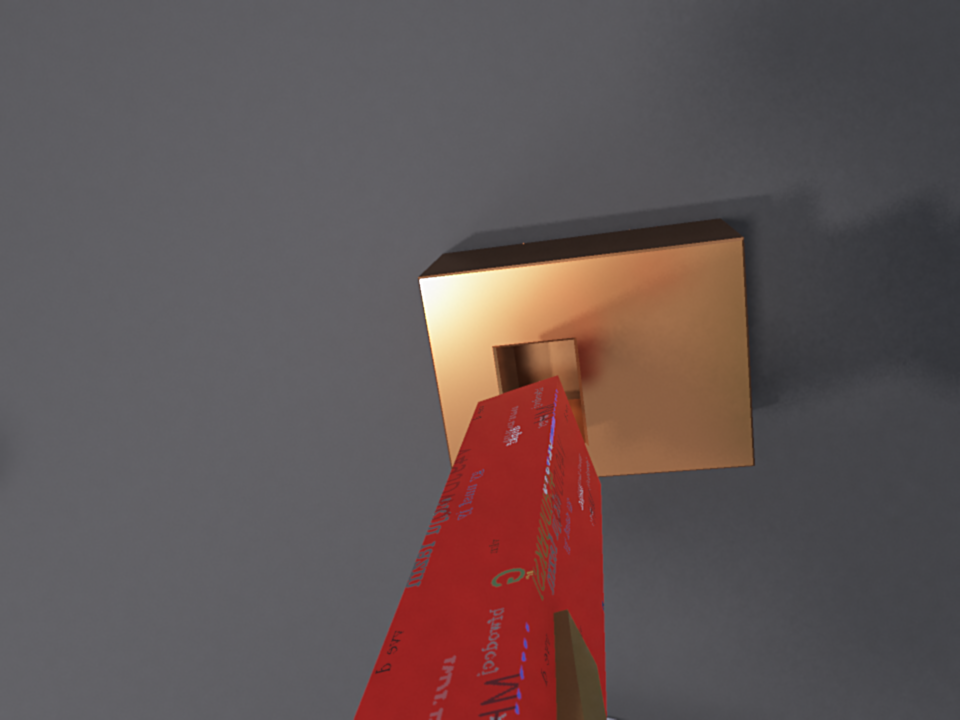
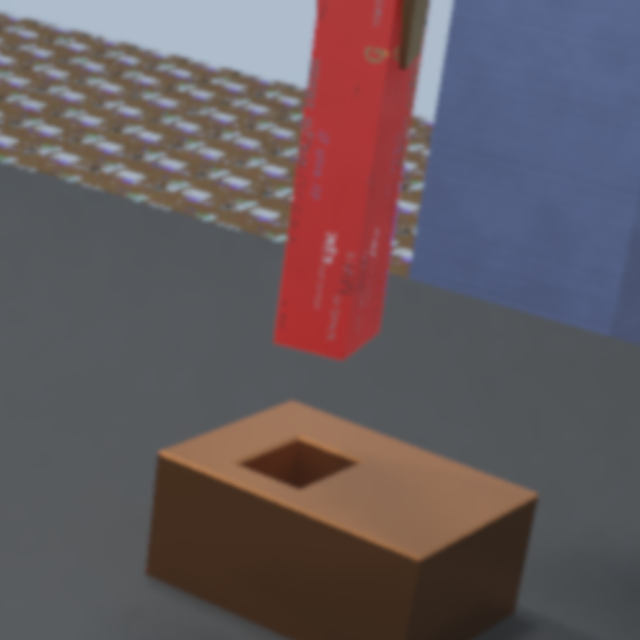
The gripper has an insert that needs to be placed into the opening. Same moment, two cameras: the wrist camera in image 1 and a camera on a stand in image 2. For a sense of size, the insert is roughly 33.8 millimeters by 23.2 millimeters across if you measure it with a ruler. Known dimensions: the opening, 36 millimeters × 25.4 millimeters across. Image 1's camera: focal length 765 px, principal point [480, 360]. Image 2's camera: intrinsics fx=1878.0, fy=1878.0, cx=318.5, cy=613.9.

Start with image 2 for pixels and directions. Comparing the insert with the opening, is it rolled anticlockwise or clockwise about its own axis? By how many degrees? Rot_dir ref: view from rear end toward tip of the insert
14° anticlockwise
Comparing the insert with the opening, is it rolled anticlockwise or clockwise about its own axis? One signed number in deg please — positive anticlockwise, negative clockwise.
14
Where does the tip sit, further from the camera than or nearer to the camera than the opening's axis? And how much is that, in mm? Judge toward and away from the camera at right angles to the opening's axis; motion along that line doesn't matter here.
0.5 mm further
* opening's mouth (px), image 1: [541, 396]
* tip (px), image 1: [539, 443]
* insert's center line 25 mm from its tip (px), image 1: [533, 485]
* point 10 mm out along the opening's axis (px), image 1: [539, 407]
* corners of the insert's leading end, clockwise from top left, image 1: [477, 401], [558, 375], [600, 484], [522, 507]
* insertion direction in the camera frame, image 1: [0.14, -0.31, 0.94]
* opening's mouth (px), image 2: [299, 461]
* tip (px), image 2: [327, 337]
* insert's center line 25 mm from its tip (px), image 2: [338, 261]
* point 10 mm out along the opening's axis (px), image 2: [303, 433]
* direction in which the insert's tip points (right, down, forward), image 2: [-0.13, 0.88, 0.45]
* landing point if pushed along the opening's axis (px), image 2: [309, 462]
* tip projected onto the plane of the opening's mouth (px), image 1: [548, 389]
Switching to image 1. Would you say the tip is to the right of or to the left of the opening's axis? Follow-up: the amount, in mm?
1.9 mm right
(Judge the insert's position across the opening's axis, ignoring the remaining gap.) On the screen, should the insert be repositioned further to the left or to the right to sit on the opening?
It should be repositioned further to the left.
